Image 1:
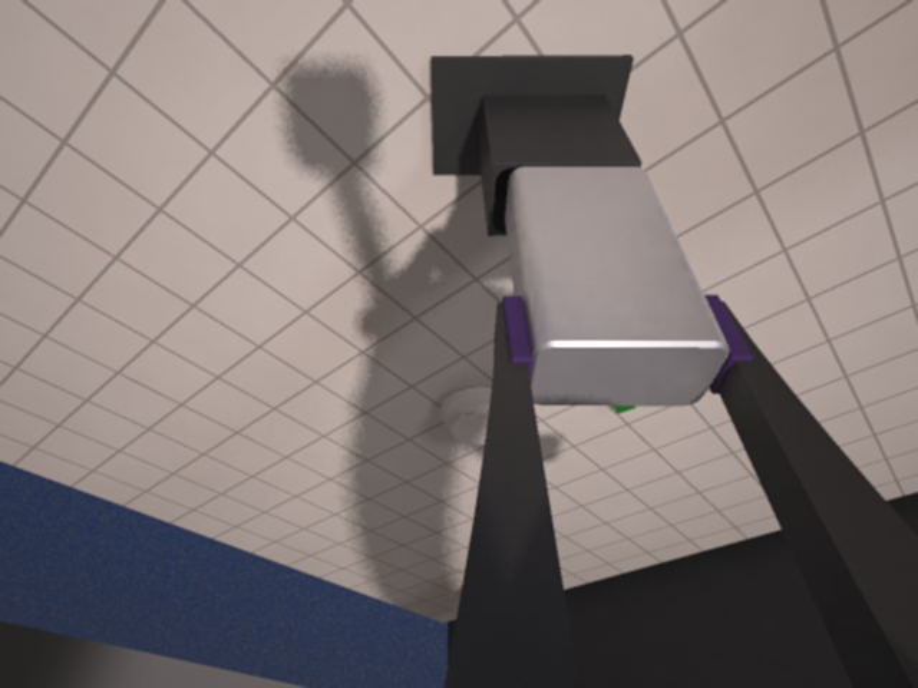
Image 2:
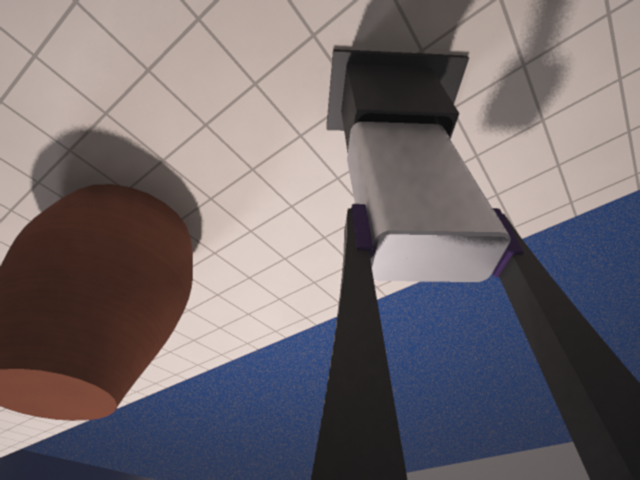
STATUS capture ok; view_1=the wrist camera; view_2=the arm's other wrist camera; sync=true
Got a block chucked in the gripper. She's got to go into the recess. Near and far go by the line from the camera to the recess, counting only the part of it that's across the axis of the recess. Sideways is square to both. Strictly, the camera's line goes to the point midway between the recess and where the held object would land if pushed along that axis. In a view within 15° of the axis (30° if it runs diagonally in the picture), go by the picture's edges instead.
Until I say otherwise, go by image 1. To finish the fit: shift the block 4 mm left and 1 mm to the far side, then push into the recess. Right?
Yes. It's already straight, so go ahead.
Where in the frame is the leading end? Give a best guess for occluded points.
[573, 198]
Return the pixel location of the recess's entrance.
[560, 201]
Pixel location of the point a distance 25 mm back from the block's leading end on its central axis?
[585, 243]
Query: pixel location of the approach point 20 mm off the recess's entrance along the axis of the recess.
[570, 234]
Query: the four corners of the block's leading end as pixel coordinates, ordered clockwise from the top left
[512, 168], [646, 168], [629, 226], [506, 226]
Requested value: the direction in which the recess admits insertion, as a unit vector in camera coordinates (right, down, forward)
[-0.01, -0.71, 0.70]
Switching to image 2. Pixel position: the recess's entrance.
[401, 139]
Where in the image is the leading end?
[394, 145]
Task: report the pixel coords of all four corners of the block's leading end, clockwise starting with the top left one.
[353, 122], [443, 125], [430, 166], [347, 164]
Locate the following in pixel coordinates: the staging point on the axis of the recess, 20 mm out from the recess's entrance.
[409, 161]
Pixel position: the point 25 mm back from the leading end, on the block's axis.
[404, 173]
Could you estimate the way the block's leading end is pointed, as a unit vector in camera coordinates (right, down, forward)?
[-0.03, -0.68, 0.73]
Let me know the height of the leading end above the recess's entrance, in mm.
2
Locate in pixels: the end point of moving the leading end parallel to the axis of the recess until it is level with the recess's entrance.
[393, 143]
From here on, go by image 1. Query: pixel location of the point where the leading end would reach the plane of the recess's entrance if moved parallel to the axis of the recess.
[572, 195]
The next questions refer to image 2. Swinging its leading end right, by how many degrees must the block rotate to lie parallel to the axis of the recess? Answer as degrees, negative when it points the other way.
2
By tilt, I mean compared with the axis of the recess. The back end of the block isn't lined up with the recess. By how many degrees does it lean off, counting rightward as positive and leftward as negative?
+2°
